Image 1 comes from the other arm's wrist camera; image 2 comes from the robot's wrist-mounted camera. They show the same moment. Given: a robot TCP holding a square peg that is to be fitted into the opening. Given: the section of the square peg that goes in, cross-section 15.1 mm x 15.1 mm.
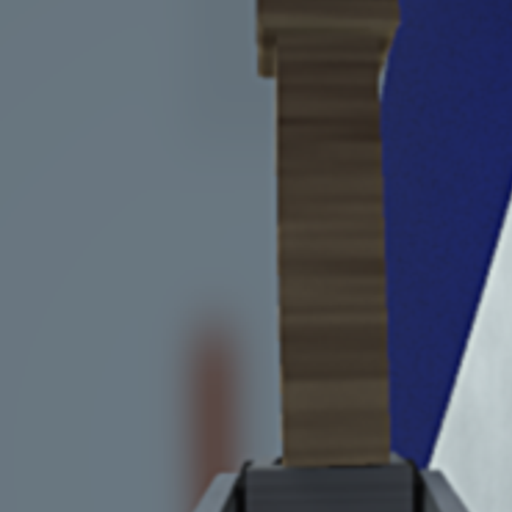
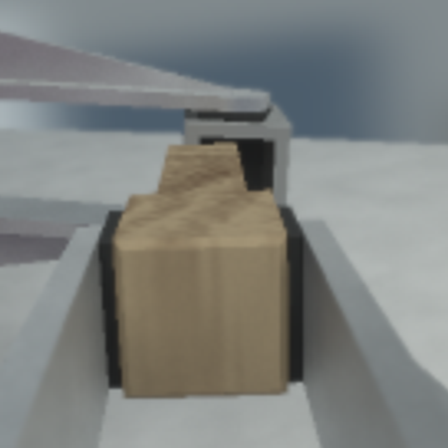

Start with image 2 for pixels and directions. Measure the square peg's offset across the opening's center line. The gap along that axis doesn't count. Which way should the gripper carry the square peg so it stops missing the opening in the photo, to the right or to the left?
It should carry it to the right.
